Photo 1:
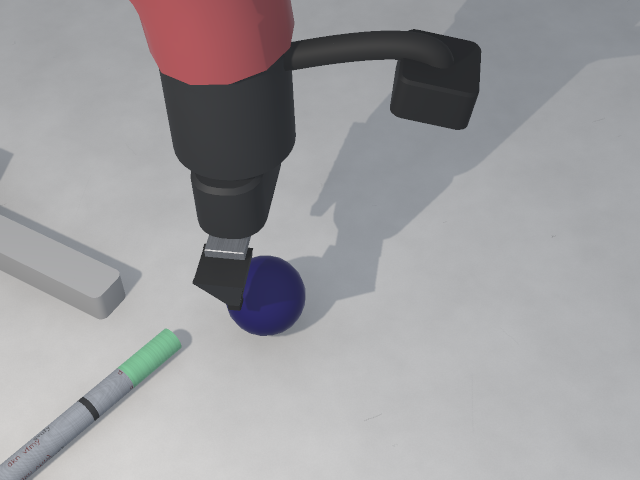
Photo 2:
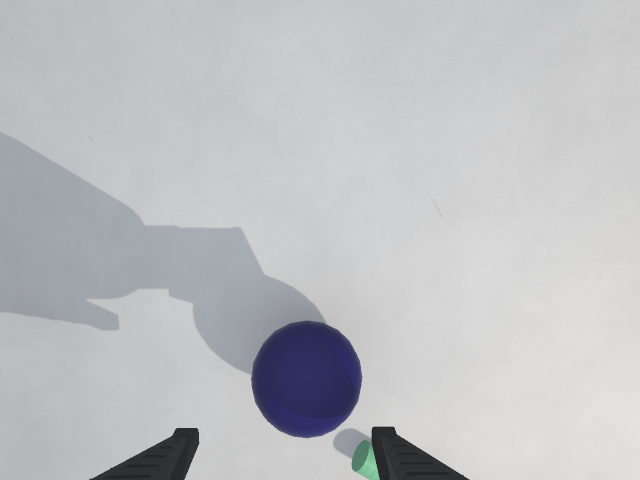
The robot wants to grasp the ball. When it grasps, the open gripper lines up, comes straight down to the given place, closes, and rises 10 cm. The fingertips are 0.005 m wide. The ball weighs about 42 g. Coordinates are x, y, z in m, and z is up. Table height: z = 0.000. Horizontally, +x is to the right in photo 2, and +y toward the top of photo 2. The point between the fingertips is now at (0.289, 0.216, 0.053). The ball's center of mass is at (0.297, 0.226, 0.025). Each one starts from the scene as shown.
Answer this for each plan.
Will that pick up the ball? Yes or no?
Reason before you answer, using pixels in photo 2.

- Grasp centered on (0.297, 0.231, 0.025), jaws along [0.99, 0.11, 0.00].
Open fingertips: (233, 375) and (380, 358)
Their height above the table: 0.025 m
Way in: clear.
The fingers overlap it by 0.026 m from their tips.
Width at the pads: 0.050 m
Once gripped, the pads press on it head-on.
Weight: about 42 g
Center of mass: (306, 376), 0.004 m horizontally from the middle of where it's gripped
The pads can hold that.
Answer: Yes

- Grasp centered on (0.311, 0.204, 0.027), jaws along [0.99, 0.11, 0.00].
Open fingertips: (263, 429) and (408, 413)
Their height above the table: 0.027 m
Way in: clear.
The fingers overlap it by 0.012 m from their tips.
They only catch its edge, so the first finger pushes it aside.
Answer: No

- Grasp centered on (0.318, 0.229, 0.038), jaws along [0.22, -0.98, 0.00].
Open fingertips: (338, 312) and (370, 454)
Their height above the table: 0.038 m
Way in: clear.
The fingers overlap it by 0.005 m from their tips.
They meet a corner or a slope.
That's too steep for friction to hold.
Answer: No
